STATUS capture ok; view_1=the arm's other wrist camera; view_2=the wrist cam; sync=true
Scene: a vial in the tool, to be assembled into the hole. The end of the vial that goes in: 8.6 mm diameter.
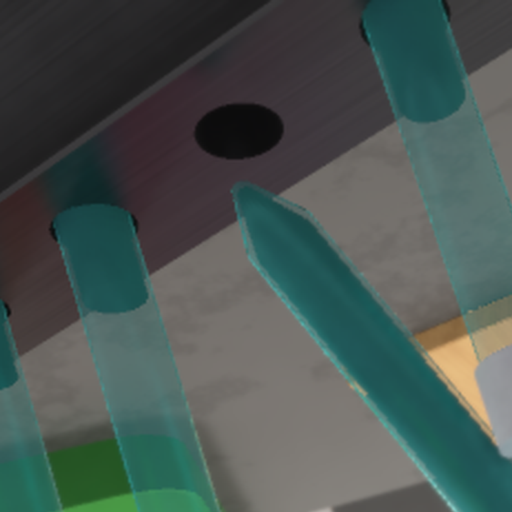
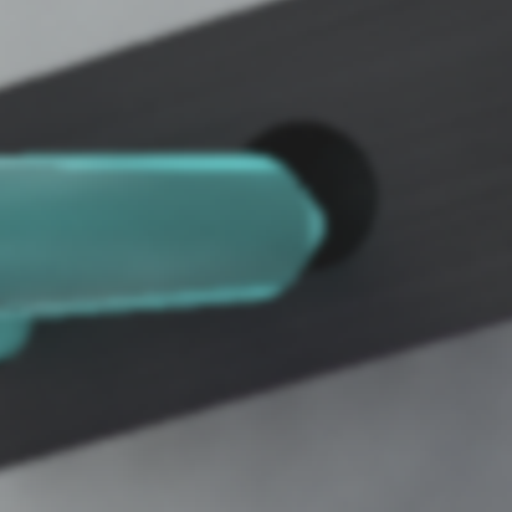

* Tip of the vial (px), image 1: (240, 188)
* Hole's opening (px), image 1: (239, 132)
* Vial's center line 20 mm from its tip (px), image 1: (346, 317)
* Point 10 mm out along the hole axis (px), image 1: (264, 210)
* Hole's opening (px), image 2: (302, 196)
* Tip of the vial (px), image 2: (307, 225)
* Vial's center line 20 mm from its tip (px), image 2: (144, 232)
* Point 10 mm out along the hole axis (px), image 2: (280, 196)
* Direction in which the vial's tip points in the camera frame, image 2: [0.57, 0.01, 0.82]
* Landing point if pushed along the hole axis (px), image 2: (323, 224)
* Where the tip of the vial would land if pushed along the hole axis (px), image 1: (221, 127)
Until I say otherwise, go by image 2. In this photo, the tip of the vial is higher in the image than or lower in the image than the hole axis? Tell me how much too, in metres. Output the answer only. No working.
0.002 m lower
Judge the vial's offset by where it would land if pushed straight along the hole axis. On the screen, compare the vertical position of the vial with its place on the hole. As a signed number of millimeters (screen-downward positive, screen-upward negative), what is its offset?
+2 mm
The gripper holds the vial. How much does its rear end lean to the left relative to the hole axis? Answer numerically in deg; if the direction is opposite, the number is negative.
20
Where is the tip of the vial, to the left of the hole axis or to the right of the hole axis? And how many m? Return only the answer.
0.001 m right
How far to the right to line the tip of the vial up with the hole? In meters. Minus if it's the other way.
-0.001
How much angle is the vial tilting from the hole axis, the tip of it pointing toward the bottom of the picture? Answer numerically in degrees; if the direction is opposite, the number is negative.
-1
